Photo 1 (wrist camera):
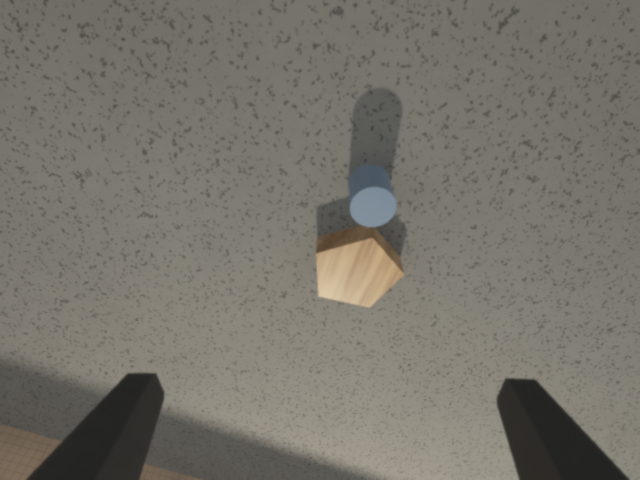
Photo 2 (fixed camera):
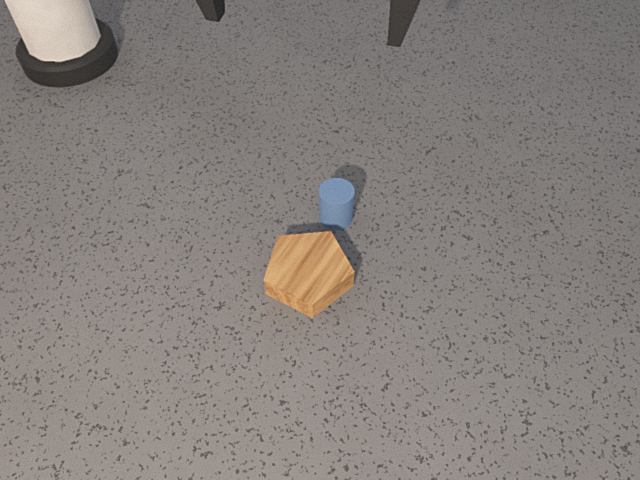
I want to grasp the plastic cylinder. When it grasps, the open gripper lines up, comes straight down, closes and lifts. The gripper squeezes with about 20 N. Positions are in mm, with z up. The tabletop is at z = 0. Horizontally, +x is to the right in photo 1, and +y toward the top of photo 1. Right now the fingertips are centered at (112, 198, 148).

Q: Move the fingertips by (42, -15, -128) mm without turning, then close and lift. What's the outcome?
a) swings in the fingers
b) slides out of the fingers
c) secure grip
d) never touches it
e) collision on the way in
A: c

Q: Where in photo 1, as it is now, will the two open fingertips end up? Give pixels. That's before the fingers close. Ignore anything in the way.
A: (317, 206) and (488, 206)

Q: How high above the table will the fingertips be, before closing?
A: 21 mm

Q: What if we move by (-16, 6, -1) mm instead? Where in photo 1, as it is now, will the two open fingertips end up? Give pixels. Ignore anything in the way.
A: (102, 368) and (448, 373)

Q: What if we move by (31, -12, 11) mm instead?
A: (265, 446) and (617, 453)
